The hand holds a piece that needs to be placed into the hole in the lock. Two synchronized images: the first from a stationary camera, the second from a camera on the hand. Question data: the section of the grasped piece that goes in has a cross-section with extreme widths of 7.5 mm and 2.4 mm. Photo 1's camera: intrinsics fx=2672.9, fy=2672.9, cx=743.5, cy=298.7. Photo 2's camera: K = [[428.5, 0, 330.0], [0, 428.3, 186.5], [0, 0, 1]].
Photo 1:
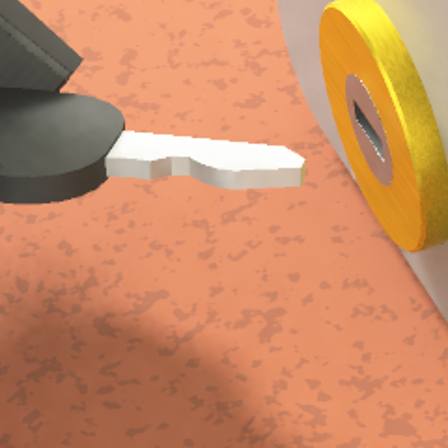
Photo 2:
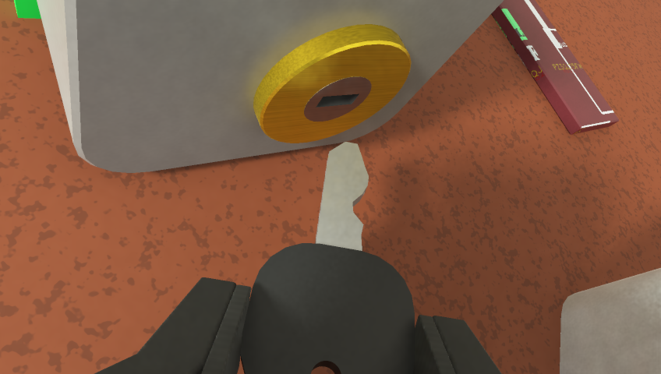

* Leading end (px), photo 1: (303, 172)
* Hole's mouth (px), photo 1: (369, 130)
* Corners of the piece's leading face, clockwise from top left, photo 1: (305, 158), (305, 177), (300, 186), (300, 167)
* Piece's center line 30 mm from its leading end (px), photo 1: (42, 146)
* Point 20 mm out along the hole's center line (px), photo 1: (202, 184)
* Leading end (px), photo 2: (350, 146)
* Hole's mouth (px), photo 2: (337, 100)
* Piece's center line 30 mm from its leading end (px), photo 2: (332, 303)
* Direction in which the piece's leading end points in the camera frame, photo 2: [0.11, -0.81, 0.58]
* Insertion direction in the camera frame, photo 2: [-0.39, -0.87, 0.29]
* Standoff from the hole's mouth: 8.5 mm
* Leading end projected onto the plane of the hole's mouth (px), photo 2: (332, 109)
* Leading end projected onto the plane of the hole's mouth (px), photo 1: (371, 149)
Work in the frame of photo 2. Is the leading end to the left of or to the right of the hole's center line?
Left
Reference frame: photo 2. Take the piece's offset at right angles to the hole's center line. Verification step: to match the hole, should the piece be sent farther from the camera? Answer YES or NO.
NO
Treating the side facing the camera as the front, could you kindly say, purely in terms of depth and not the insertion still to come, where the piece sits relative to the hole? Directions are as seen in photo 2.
Behind it
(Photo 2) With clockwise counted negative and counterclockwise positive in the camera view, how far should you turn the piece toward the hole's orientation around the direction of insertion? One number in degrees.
-17°
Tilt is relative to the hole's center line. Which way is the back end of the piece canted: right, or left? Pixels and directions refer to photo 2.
It's canted left.
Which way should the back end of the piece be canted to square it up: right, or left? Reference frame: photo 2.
It should be canted right.
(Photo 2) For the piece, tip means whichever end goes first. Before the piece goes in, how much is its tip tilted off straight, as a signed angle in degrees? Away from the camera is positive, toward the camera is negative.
+25°
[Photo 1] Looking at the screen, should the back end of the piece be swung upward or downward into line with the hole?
downward
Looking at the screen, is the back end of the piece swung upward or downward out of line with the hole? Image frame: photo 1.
upward
